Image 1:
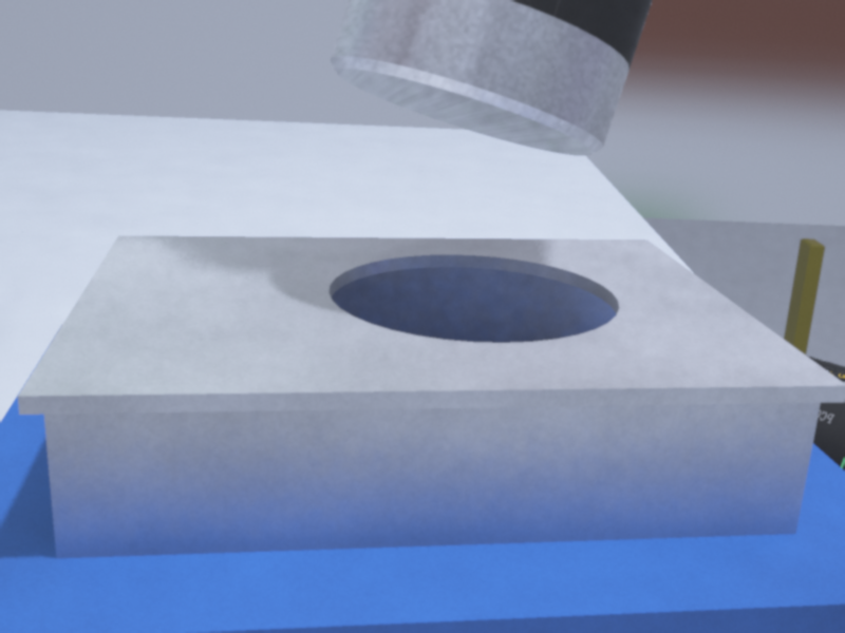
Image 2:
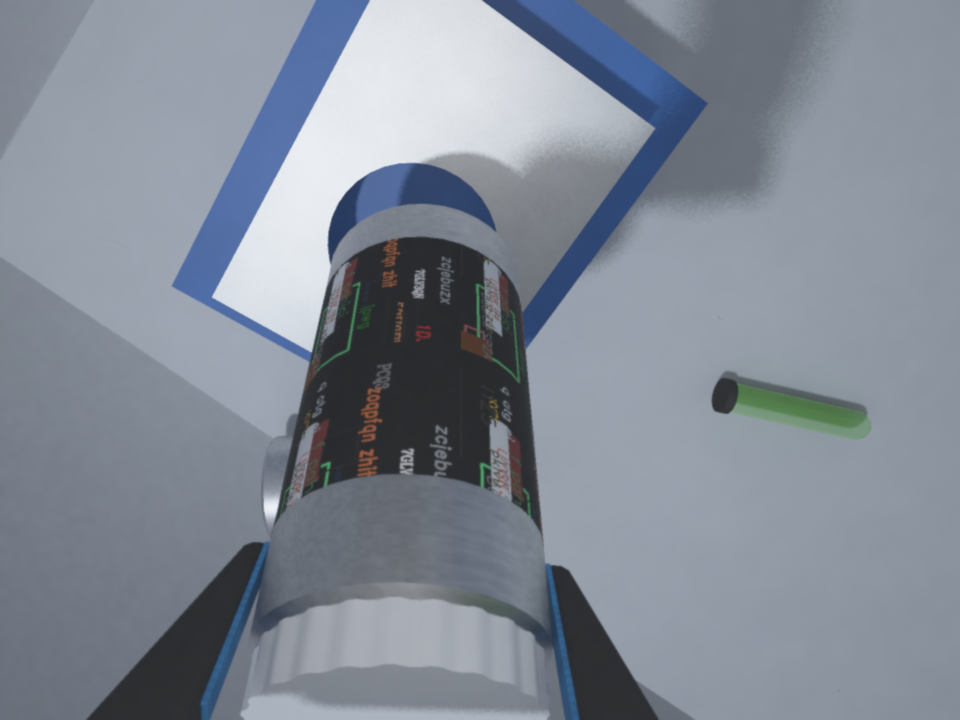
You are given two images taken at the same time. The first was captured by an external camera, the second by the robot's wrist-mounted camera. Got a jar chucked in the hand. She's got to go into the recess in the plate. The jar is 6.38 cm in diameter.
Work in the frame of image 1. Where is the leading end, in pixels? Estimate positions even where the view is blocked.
(463, 114)
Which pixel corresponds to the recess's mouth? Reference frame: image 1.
(473, 292)
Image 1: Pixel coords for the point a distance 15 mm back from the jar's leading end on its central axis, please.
(484, 49)
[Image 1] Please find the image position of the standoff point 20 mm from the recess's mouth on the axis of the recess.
(478, 208)
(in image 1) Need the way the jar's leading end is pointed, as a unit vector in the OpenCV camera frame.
[-0.30, 0.95, 0.09]
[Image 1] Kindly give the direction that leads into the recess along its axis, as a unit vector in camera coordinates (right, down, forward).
[-0.04, 0.95, 0.32]
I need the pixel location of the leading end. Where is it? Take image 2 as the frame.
(425, 281)
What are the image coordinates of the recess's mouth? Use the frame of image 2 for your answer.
(413, 249)
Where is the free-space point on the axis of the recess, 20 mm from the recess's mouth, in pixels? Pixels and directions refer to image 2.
(409, 264)
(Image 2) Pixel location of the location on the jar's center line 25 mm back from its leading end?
(422, 330)
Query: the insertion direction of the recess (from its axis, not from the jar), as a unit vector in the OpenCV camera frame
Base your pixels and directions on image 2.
[-0.02, -0.41, 0.91]
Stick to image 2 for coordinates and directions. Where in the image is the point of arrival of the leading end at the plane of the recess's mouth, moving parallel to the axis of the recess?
(429, 249)
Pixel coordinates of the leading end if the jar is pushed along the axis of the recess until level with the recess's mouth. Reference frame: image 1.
(454, 285)
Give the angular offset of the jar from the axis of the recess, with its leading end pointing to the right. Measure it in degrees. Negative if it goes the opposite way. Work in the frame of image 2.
-4
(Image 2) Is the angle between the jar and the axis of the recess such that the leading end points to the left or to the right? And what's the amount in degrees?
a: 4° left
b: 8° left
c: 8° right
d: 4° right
a
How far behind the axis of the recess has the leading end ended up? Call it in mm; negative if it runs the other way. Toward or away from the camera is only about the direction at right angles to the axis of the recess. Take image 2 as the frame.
-1.4
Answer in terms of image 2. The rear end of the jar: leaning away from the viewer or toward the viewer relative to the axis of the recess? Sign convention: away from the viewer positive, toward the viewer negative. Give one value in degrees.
20
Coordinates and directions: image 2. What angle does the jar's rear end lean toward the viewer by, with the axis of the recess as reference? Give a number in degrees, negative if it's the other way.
-20
